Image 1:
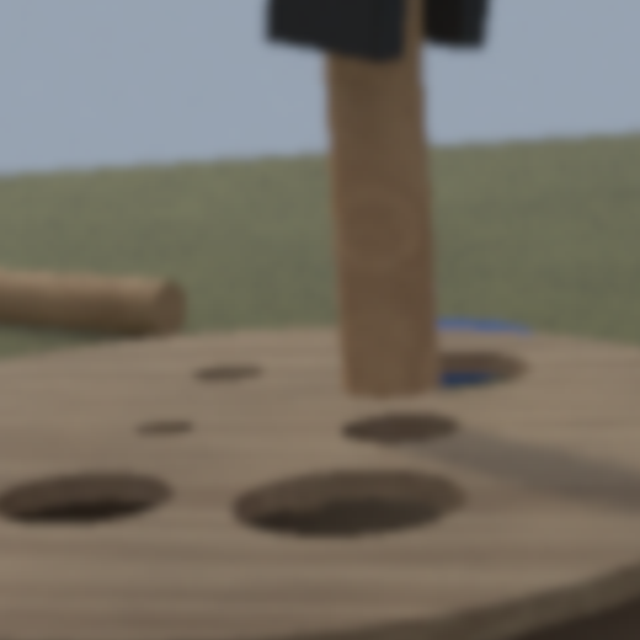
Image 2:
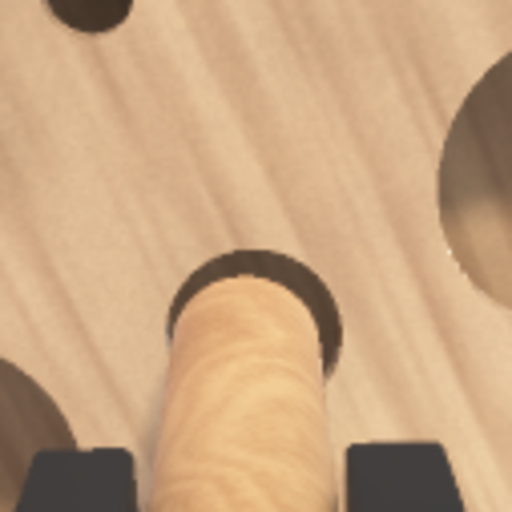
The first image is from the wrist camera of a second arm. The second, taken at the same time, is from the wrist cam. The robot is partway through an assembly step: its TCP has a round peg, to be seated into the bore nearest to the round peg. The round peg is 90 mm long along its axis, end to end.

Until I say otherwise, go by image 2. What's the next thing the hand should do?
It's lined up and straight, so guide it straight in.
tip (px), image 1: (391, 386)
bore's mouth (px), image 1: (400, 428)
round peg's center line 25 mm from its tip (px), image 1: (383, 236)
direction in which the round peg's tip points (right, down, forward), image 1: [0.06, 0.99, 0.12]
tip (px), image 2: (245, 349)
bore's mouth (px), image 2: (254, 336)
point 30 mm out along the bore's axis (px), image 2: (253, 425)
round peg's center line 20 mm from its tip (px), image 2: (244, 409)
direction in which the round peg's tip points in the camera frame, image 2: [-0.02, -0.44, 0.90]
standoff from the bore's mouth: 7 mm
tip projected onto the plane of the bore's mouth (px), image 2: (246, 331)
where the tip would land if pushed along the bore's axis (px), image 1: (394, 428)
